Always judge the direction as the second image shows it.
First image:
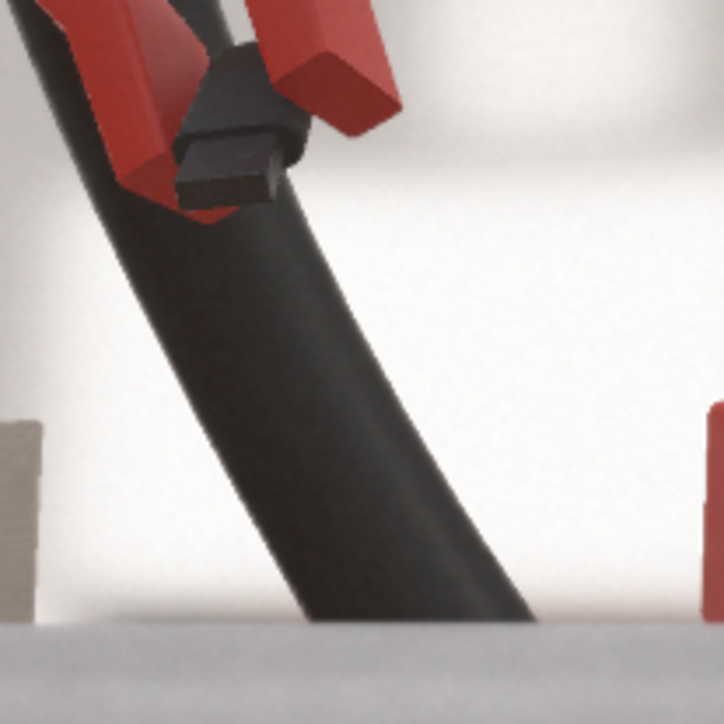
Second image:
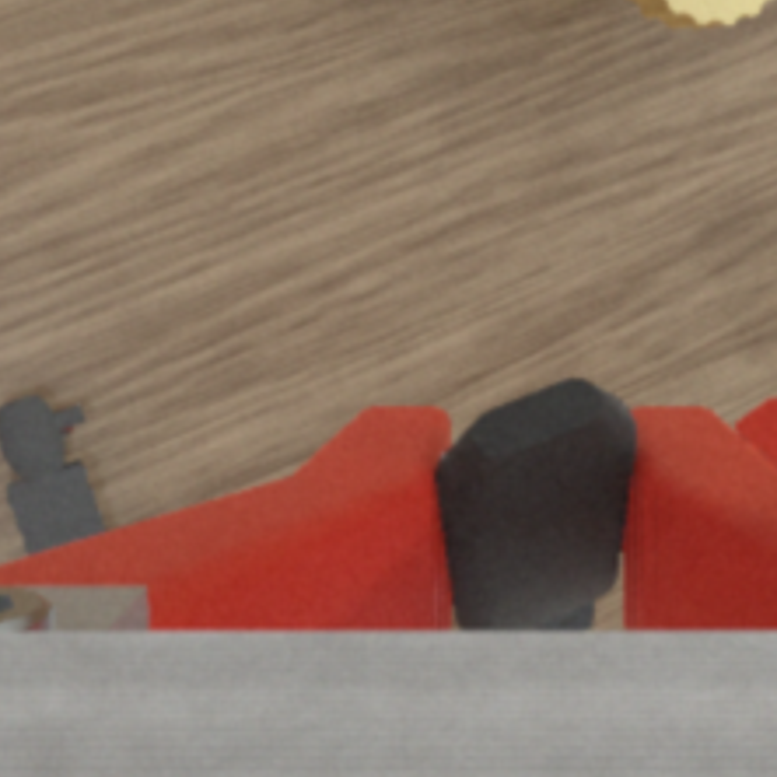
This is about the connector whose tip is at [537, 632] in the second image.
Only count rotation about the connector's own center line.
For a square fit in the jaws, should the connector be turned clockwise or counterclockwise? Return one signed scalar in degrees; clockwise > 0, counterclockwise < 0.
25

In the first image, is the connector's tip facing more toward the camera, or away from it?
Toward

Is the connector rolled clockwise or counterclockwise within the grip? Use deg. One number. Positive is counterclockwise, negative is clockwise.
25
